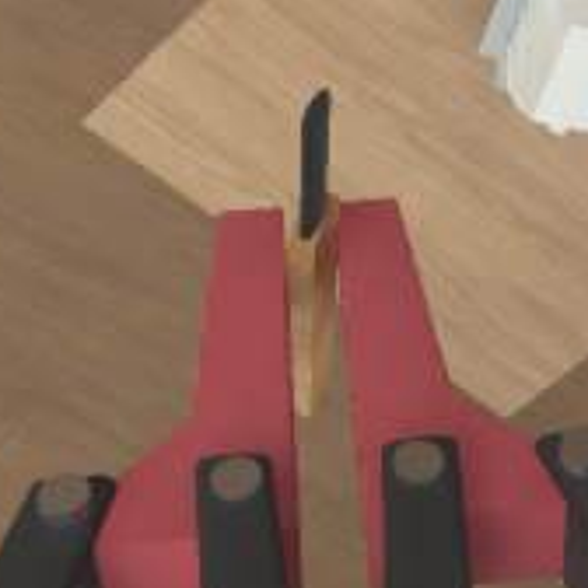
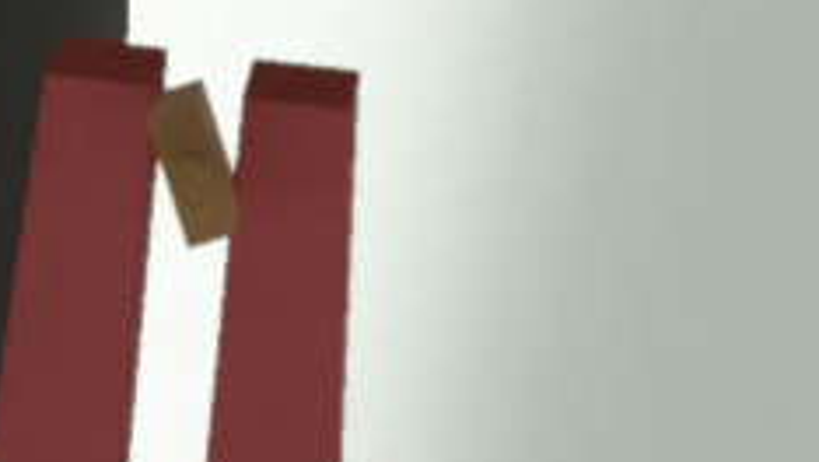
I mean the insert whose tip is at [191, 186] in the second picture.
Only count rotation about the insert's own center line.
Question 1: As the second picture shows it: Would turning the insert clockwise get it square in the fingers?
yes
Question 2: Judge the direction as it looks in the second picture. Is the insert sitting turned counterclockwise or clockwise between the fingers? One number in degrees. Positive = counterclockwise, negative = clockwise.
+24.3
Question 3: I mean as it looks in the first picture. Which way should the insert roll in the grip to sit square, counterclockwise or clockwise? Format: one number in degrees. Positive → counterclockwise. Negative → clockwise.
+24.3
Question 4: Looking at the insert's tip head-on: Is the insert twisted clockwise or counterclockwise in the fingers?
counterclockwise
